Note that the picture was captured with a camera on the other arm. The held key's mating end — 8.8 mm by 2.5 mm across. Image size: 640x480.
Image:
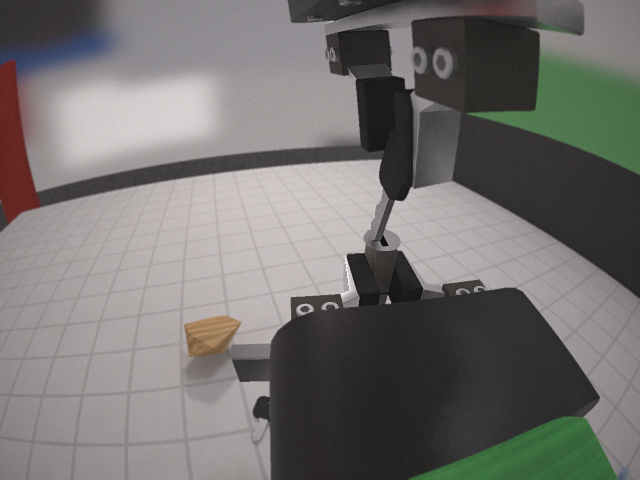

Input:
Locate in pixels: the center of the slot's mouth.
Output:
[382, 239]
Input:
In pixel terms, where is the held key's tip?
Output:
[372, 239]
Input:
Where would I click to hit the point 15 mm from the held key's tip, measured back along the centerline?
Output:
[384, 206]
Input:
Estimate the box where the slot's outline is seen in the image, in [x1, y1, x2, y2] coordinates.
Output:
[375, 232, 389, 246]
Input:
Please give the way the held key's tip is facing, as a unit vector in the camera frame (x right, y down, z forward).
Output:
[-0.18, 0.79, 0.59]
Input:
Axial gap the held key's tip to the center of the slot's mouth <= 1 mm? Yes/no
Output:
Yes
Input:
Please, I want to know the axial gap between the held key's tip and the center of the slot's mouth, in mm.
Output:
0
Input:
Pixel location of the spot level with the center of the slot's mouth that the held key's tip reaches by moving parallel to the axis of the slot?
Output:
[372, 240]
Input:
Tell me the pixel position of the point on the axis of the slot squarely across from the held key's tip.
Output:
[382, 238]
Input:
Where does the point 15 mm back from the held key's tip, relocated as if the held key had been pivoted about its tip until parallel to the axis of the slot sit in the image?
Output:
[377, 205]
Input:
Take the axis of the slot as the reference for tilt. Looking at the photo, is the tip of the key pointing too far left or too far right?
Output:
It's pointing too far left.
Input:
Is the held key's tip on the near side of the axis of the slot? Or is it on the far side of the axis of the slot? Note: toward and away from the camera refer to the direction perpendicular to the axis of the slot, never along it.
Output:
Near side
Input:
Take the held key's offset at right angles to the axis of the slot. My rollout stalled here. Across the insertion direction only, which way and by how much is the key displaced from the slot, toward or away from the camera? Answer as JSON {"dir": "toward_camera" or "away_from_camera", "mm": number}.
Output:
{"dir": "toward_camera", "mm": 1}
